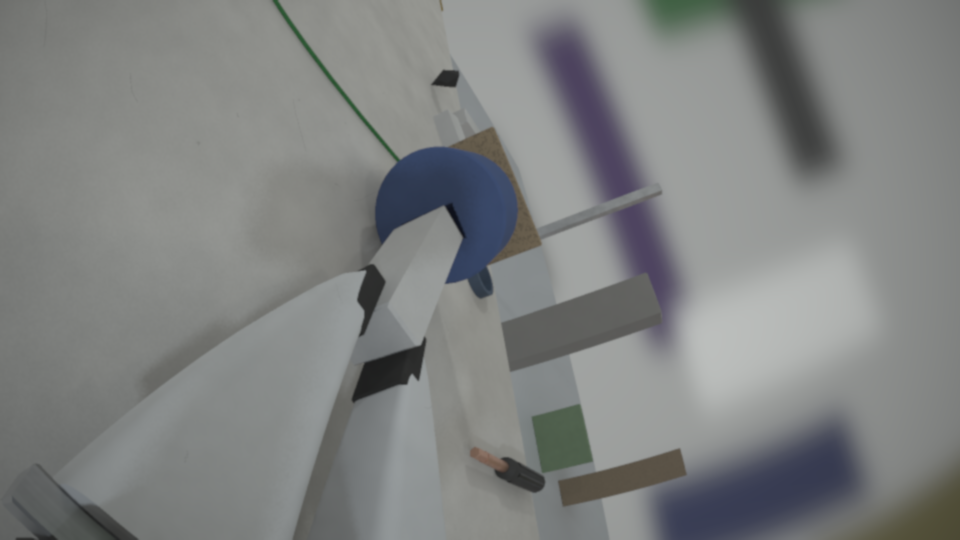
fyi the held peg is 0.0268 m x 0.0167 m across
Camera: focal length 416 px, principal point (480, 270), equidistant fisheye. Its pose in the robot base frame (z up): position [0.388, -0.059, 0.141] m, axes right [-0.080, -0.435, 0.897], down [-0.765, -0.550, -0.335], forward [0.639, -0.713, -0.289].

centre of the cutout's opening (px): (432, 231)
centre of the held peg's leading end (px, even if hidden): (428, 232)
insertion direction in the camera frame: [0.22, -0.22, 0.95]
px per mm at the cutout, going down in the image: 2.1
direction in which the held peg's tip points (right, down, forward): [0.14, -0.50, 0.86]
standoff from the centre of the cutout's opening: 11 mm
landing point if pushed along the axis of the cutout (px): (435, 229)
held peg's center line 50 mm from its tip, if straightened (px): (377, 252)

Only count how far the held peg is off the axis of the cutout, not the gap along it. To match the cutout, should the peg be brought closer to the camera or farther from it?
Farther

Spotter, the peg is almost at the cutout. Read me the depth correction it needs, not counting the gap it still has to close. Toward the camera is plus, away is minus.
-2 mm

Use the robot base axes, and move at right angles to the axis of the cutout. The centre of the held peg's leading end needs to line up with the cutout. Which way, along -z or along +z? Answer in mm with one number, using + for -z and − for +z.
2

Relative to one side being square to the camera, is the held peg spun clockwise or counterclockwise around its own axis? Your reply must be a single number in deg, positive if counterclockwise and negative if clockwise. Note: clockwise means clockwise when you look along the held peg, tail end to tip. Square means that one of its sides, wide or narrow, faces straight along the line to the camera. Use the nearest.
-32

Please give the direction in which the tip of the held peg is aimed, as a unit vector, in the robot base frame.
[0.92, -0.39, 0.04]

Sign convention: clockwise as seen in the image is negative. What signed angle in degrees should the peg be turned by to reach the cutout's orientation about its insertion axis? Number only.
-2

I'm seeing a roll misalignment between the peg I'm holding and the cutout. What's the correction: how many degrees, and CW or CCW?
2° CW

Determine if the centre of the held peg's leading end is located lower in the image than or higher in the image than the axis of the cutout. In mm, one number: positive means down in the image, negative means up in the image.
0

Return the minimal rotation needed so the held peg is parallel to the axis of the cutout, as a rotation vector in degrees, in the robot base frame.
[2, 2, -18]
